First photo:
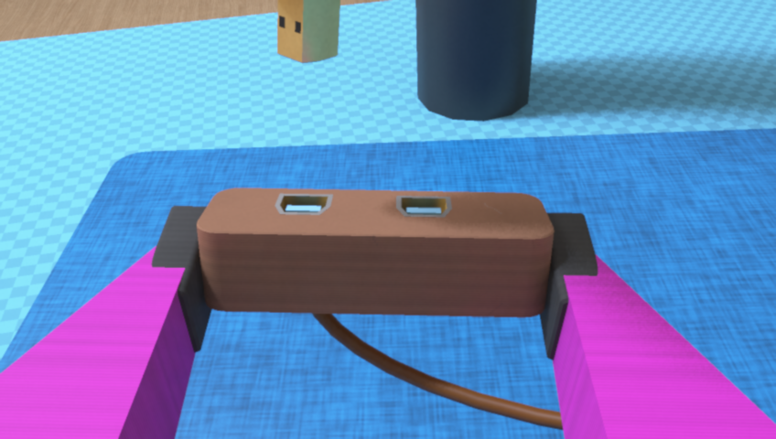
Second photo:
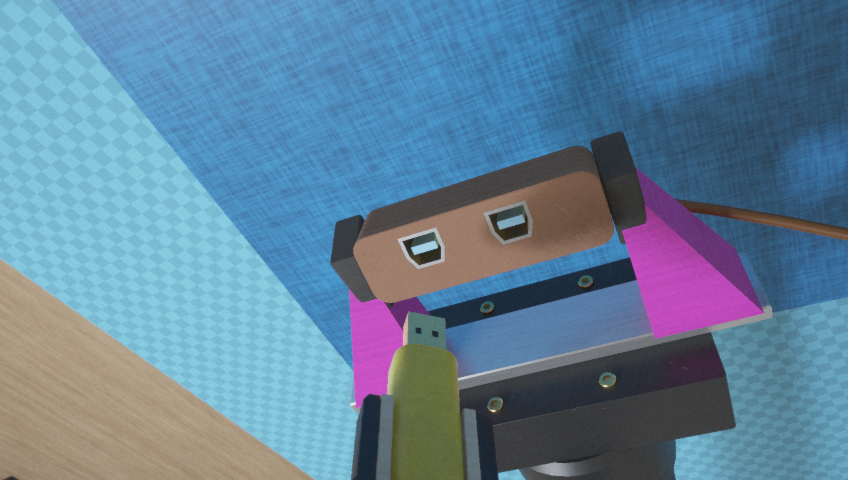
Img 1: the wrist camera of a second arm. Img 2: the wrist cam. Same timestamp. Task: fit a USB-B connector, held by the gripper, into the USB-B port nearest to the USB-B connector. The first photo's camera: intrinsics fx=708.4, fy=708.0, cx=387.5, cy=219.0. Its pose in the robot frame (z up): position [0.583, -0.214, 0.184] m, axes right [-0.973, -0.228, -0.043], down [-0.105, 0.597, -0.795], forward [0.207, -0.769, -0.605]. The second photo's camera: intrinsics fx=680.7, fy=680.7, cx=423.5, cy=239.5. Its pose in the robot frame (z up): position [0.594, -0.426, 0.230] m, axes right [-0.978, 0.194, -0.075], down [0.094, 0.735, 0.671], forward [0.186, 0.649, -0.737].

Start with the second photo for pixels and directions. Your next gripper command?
Tilt the USB-B connector's back end 7° left and 3° towards the camera, pivoting on its tip. Roll it 37° counterclockwise, as seen from its back end. Shift the USB-B connector 3.4 mm left and 1.9 mm towards the camera. Then guide it straight in.
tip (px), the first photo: [305, 54]
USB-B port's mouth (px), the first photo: [303, 204]
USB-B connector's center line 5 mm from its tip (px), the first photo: [305, 24]
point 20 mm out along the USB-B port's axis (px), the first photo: [298, 99]
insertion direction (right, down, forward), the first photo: [-0.01, 0.91, 0.42]
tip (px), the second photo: [422, 326]
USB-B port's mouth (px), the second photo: [424, 249]
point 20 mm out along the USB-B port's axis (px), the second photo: [413, 294]
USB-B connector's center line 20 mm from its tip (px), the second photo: [422, 397]
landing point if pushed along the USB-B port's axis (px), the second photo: [436, 258]
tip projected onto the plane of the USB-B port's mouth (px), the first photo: [311, 211]

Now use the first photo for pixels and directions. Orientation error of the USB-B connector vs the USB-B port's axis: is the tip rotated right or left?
left

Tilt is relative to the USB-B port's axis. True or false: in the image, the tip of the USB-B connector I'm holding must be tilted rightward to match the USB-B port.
True
